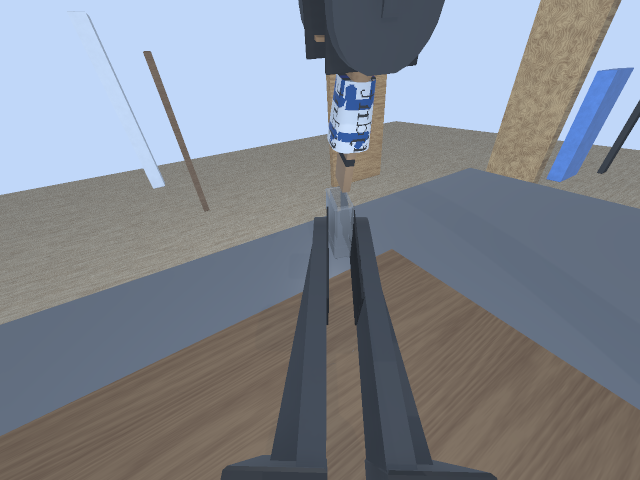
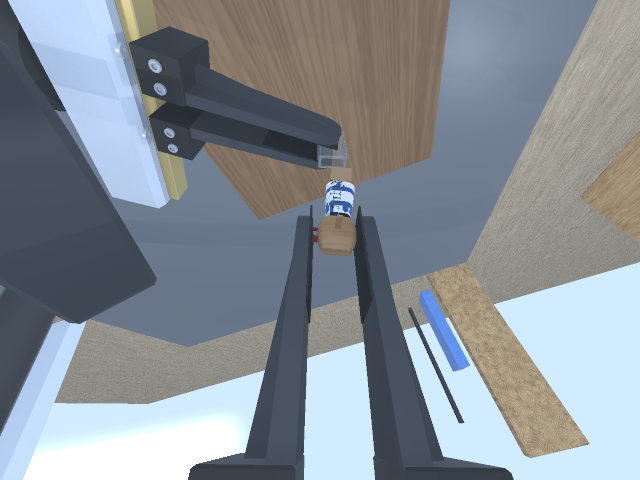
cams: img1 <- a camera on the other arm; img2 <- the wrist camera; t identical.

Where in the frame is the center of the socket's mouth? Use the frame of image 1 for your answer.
(339, 196)
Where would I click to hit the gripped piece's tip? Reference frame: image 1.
(342, 184)
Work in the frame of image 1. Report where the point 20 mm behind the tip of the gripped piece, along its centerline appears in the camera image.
(349, 125)
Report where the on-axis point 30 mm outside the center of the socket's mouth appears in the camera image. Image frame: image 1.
(341, 96)
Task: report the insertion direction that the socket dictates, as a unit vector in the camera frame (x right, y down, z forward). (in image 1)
[0.04, 0.71, 0.70]
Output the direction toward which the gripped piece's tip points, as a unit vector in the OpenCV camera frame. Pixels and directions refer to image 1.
[-0.03, 0.64, 0.77]
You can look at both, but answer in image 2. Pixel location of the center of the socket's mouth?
(332, 162)
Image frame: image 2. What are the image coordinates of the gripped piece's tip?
(341, 169)
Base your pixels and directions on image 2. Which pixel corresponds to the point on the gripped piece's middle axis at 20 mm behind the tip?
(339, 198)
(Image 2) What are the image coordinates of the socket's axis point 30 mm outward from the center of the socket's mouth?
(336, 205)
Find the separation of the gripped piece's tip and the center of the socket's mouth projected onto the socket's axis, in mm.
2.0
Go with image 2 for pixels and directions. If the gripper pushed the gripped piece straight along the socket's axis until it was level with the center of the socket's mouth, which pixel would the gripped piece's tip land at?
(341, 167)
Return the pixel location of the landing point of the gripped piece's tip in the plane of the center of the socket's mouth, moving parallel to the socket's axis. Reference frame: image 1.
(342, 189)
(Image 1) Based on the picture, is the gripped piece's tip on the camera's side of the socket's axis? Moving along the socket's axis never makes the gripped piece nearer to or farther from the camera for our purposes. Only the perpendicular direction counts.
No
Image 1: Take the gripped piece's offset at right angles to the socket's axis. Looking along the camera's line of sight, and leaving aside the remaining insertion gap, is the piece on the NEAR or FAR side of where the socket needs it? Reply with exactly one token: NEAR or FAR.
FAR
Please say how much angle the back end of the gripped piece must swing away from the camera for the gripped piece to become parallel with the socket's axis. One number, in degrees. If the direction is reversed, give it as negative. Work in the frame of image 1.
5.6
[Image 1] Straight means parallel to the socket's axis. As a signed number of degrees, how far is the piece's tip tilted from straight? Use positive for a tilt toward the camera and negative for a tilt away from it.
-5.6°
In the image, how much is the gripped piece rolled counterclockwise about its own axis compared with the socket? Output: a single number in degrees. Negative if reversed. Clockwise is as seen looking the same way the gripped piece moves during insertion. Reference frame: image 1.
0.6
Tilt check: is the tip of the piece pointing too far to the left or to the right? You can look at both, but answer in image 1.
left
